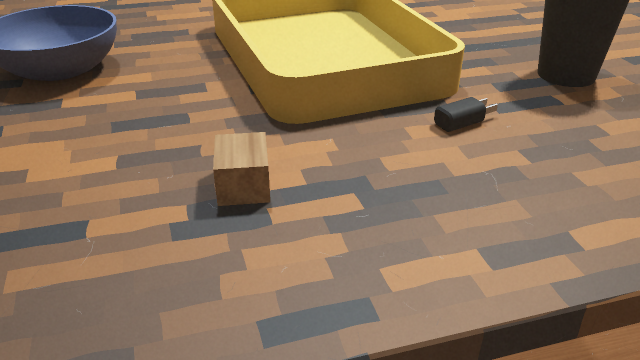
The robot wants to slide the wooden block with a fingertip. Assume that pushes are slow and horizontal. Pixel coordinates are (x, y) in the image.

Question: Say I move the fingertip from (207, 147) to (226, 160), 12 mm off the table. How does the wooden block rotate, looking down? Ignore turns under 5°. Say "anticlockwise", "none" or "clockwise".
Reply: none
